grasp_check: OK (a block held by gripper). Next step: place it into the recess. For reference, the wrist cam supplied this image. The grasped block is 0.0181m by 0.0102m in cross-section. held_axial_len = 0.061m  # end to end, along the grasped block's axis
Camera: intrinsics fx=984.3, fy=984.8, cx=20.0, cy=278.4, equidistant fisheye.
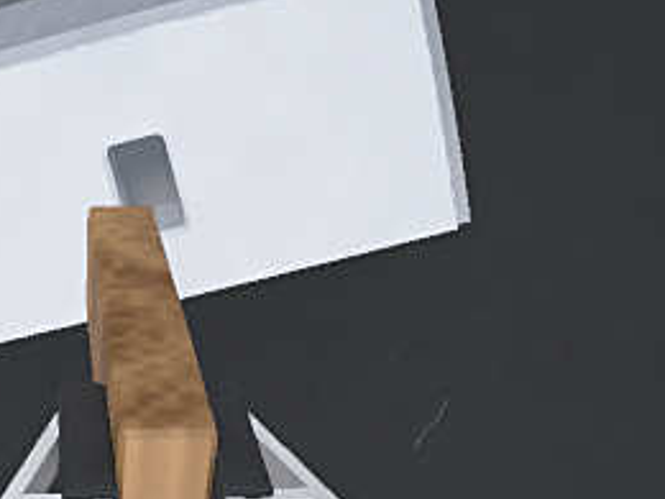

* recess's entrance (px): x=147, y=188
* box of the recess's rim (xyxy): [104, 133, 187, 241]
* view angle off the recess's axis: 19 deg
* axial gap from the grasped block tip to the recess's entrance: 29 mm
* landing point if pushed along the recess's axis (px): x=118, y=195

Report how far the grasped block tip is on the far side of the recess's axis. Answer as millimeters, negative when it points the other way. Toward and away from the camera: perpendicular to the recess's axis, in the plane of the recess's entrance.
1

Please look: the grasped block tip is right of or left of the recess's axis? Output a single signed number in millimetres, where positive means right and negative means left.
-5

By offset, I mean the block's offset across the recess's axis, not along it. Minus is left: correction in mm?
5 mm

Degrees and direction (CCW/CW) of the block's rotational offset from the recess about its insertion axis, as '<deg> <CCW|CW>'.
17 CW

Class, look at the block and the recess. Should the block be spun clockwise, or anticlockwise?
anticlockwise

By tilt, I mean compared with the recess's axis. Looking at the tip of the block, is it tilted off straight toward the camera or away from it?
Toward

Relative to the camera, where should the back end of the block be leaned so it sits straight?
Toward the camera

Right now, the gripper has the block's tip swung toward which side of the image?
Left
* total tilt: 5 deg
